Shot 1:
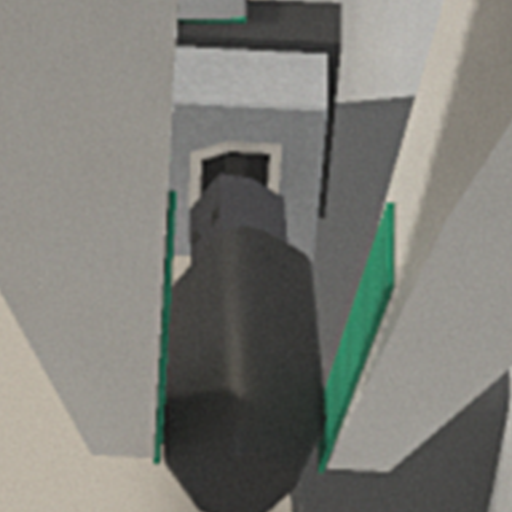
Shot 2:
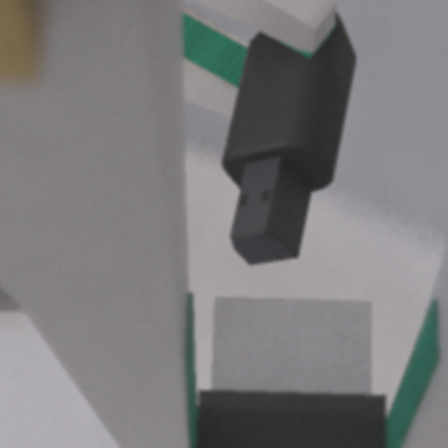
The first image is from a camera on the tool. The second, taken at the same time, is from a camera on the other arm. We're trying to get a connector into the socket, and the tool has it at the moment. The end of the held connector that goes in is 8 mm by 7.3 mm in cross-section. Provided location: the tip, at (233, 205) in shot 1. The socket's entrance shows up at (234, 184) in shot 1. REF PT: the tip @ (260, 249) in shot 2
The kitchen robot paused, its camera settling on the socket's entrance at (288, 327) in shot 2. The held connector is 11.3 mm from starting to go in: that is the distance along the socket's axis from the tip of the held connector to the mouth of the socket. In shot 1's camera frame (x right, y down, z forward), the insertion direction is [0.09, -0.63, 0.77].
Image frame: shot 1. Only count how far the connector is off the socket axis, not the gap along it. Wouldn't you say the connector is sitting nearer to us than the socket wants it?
Yes

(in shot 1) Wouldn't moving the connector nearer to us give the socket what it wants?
No

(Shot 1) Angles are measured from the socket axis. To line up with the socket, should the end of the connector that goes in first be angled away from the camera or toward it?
away

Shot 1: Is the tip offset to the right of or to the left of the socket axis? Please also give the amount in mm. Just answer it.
0.1 mm right

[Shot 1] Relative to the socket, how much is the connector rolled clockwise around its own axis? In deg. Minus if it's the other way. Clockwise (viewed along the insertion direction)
33

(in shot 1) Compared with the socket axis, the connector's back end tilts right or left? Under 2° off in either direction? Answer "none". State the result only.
Right

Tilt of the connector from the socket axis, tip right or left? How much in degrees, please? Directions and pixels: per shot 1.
5° left
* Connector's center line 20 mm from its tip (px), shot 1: (239, 340)
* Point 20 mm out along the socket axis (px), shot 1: (225, 283)
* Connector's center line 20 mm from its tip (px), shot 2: (286, 126)
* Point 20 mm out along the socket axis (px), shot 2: (290, 190)
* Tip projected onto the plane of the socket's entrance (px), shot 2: (258, 326)
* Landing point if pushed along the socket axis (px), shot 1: (237, 152)

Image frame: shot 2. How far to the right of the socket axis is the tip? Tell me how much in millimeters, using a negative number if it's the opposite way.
-4.0

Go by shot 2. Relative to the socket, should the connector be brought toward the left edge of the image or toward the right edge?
It should be brought toward the right edge.

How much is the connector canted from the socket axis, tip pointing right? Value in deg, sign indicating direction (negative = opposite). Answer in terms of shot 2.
-9

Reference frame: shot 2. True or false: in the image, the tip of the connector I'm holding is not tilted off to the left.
False
